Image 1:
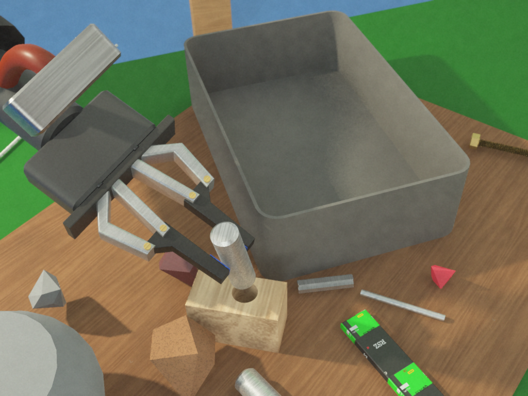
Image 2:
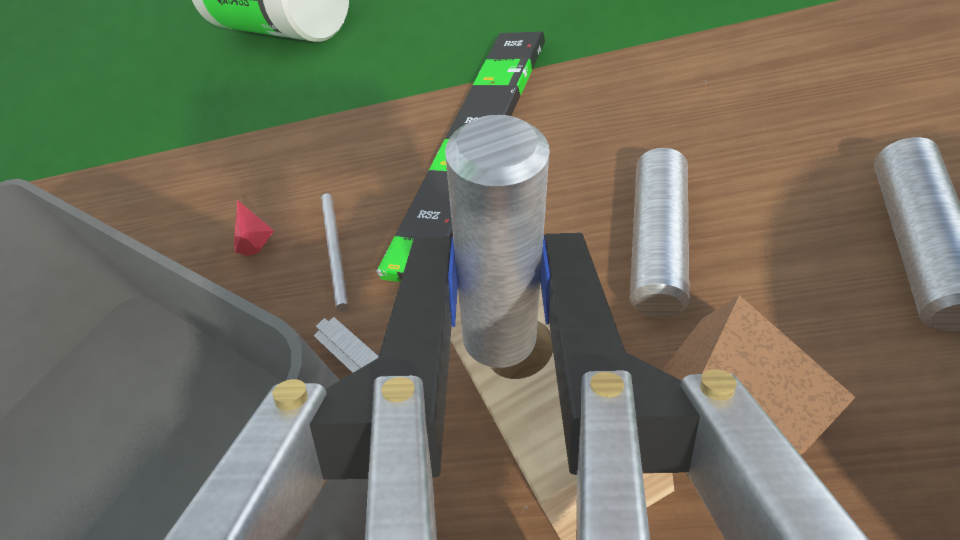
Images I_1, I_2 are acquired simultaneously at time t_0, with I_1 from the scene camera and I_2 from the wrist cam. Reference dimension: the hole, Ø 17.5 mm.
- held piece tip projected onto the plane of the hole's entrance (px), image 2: (508, 359)
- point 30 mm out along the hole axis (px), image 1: (242, 263)

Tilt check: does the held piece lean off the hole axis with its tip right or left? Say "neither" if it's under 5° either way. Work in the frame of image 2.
left

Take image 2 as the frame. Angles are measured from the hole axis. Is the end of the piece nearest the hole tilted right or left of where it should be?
left
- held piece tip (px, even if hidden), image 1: (243, 279)
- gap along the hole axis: 9.1 mm

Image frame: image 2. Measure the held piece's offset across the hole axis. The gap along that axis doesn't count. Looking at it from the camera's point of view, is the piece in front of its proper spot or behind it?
front

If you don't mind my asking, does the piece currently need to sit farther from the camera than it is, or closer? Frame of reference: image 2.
farther
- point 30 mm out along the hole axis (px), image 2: (488, 276)
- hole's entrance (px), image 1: (244, 292)
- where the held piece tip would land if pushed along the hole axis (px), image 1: (244, 287)

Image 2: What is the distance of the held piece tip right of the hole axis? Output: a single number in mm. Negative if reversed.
-3.6

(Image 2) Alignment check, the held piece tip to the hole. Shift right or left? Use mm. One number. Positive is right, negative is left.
3.6
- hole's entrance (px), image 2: (519, 347)
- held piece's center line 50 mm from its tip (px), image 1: (227, 241)
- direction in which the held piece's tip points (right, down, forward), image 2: [0.03, 0.62, 0.78]
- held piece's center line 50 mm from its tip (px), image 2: (497, 186)
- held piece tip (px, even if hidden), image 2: (499, 340)
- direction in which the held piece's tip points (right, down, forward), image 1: [0.17, 0.56, 0.81]
